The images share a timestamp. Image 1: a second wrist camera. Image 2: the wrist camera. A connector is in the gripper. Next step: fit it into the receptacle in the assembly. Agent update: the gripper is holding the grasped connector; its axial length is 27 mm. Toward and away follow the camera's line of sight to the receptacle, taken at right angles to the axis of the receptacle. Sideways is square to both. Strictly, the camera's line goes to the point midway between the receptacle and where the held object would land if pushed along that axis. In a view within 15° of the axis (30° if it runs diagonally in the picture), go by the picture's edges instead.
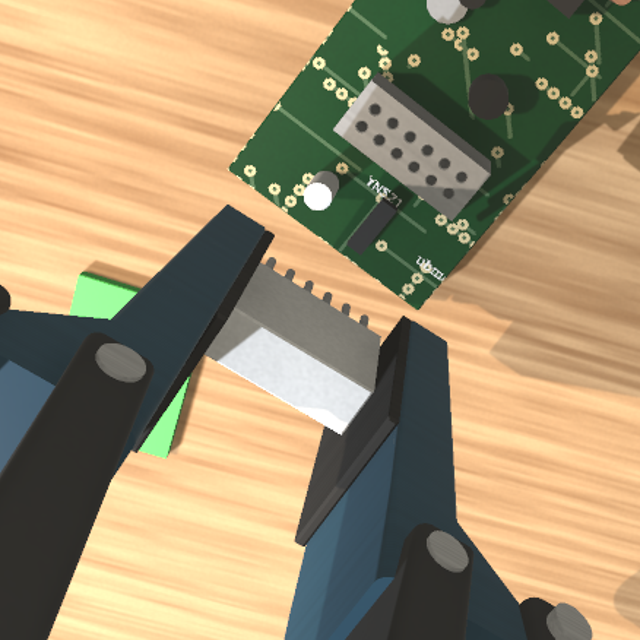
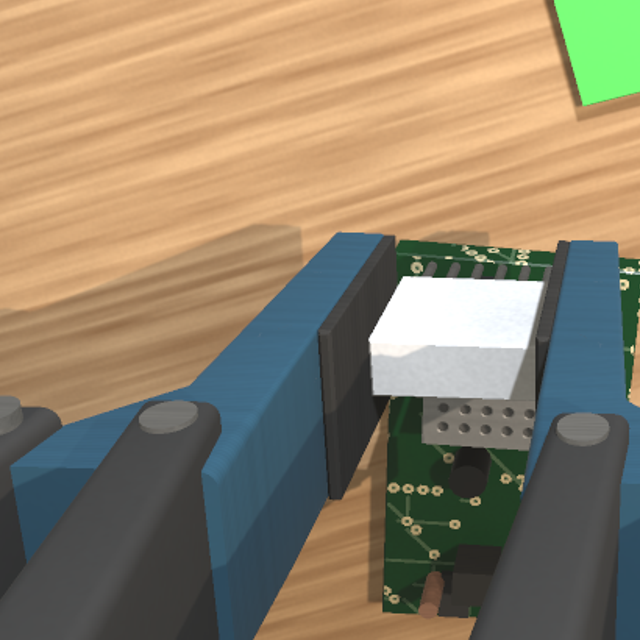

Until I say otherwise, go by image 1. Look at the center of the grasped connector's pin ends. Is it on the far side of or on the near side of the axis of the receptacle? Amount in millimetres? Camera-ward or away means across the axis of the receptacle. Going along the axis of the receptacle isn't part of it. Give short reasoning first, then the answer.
Image 1: leading end at [312, 298], receptacle at [412, 152]
Image 2: leading end at [491, 278], receptacle at [496, 421]
Let g be the gap along the axis, d the offset away from image 1's camera, and s the offset to the right in image 1
s ≈ -5.7 mm
In image 1 it looks 27.3 mm out along the axis: 0.24 g + 0.97 d + 0.08 s = 27.3
In image 2 it looks -20.4 mm out along the axis: 0.53 g - 0.78 d + 0.32 s = -20.4
Solving: g = 5.2 mm, d = 27.3 mm
=> 27.3 mm to the far side
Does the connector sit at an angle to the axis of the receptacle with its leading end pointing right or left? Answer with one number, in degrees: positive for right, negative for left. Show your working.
Leading end at [312, 298]
20 mm back along its center line: [295, 351]
If it were straight, that would be at [287, 352]
The difference has a component of 6.8 px right
At about 7.17 px/mm, that's 6.8 / 7.17 = 0.9 mm
Its rear end leans asin(0.9 / 20) = 3° that way, so its leading end points left
=> -3
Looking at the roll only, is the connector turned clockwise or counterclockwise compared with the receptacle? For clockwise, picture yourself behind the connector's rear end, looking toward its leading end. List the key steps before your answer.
Across its leading end, its midline runs from [266, 269] to [358, 326]
Matched to the receptacle, that would run from [268, 267] to [356, 329]
So it's rolled about 4° counterclockwise
=> Counterclockwise
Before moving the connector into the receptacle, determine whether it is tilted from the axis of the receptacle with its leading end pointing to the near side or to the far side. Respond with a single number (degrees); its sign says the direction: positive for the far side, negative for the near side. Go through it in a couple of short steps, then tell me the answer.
If it were straight, the connector would be seen about 24° from end-on
It's seen about 23° from end-on
Its rear end leans 24 - 23 = 1° to the near side, so its leading end points to the far side
=> 1
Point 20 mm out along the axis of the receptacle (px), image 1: [401, 185]
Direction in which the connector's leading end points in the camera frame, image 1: [-0.04, -0.27, 0.96]
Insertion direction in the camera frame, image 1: [0.01, -0.28, 0.96]
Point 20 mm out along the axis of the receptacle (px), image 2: [481, 496]
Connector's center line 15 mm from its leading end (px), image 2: [474, 326]
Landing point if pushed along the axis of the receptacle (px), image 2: [495, 264]
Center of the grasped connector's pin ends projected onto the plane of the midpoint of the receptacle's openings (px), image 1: [318, 286]
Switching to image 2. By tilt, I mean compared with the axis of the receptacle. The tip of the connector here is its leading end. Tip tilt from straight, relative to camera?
3° toward the camera.
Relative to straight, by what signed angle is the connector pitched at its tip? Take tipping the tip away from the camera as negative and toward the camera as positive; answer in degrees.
+3°
